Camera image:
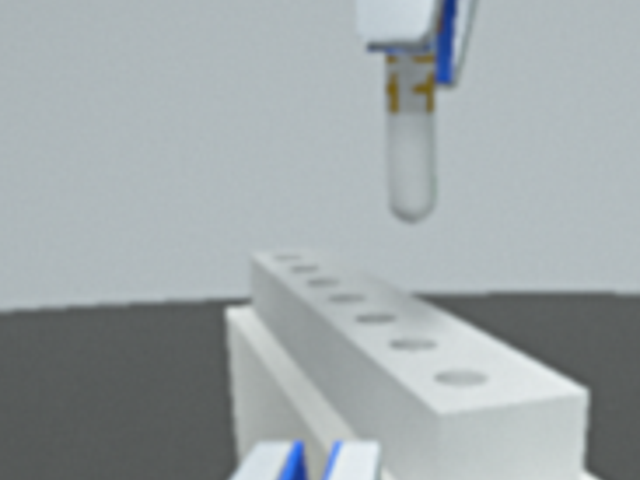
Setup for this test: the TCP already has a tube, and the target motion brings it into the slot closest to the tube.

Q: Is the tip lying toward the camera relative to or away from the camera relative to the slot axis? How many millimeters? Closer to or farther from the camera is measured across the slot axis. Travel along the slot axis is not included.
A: Hard to tell from this view: probably between 12.0 mm toward and 0.0 mm. A closer look or another angle would help.
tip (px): [412, 222]
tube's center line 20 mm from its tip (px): [410, 126]
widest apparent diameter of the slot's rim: 49 px
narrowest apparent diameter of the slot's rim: 13 px
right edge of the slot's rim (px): [437, 344]
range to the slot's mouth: 17.1 cm
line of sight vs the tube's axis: 77 deg
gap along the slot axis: 26.6 mm
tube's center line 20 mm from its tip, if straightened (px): [414, 125]
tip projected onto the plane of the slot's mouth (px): [411, 346]
